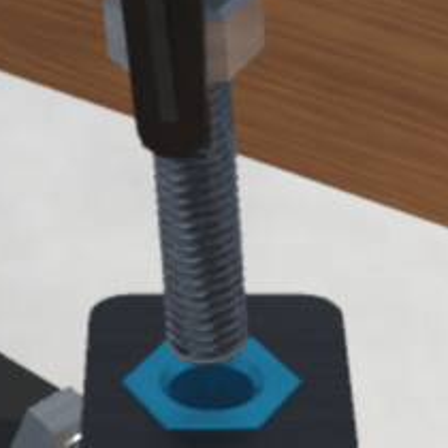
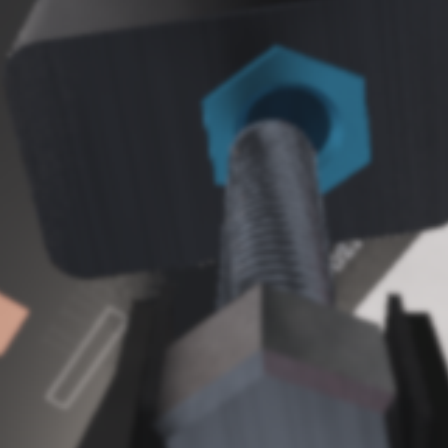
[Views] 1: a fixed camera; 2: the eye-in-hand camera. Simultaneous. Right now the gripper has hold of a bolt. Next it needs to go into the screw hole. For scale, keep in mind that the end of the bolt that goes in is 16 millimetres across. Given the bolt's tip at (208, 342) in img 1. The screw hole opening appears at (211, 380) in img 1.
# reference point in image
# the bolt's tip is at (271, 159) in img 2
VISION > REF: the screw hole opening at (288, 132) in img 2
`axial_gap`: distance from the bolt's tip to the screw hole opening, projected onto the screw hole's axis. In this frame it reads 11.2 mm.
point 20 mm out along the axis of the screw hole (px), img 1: (213, 293)
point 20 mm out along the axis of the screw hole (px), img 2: (298, 184)
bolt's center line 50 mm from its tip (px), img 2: (277, 317)
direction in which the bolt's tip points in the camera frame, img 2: [0.02, -0.30, 0.95]
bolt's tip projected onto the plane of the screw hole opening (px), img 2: (267, 131)
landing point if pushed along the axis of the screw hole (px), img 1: (207, 391)
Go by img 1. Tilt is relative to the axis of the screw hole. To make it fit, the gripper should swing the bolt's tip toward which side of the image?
Left
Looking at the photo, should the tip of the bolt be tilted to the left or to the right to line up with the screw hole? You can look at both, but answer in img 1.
To the left.
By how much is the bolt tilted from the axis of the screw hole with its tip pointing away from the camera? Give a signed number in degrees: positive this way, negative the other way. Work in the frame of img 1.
3
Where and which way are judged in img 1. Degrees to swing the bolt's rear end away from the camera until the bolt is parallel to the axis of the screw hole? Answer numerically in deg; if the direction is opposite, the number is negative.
3
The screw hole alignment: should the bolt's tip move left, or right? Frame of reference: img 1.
right
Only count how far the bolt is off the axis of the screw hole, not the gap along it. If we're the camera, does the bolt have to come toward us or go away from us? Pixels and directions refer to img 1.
away from us
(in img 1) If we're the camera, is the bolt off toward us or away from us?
toward us
